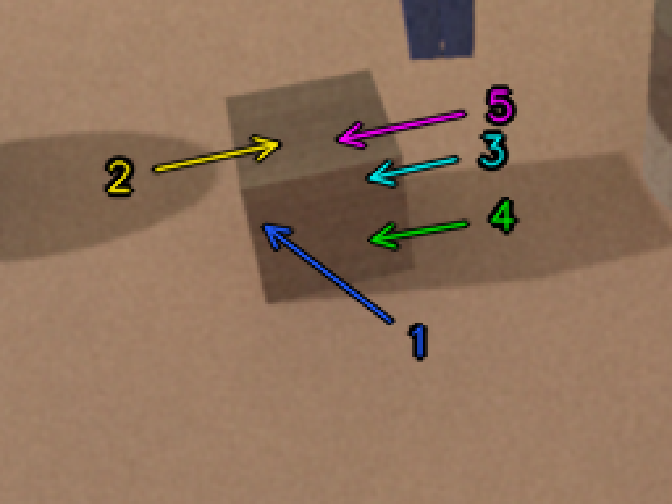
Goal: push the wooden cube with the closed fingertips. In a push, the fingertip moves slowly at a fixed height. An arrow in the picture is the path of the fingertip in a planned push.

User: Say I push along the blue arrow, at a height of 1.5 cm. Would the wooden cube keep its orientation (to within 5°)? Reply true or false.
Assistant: false
